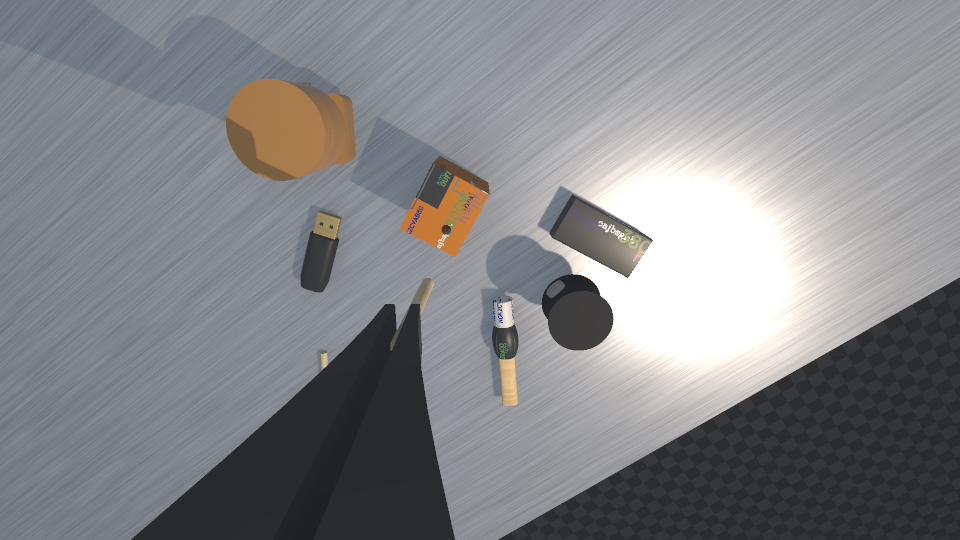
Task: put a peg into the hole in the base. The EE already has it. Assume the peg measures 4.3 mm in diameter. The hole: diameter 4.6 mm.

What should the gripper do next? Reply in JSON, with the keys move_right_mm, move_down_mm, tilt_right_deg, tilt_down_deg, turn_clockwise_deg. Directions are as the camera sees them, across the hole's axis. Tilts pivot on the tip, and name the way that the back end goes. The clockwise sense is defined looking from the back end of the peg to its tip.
{"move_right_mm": 2.7, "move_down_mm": -6.3, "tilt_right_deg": 3, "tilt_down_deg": 0, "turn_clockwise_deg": 0}
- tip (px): x=427, y=283
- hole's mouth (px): x=446, y=229
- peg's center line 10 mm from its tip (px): x=423, y=293
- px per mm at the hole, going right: 2.2
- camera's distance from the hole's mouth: 21.8 cm
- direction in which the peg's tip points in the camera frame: [0.05, -0.31, 0.95]
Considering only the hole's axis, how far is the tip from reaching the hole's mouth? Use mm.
Can't tell exactly from nearly end-on: about 46 to 68 mm. A look from the side would help.
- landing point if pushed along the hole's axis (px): x=440, y=242
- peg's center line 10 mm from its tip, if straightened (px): x=424, y=293
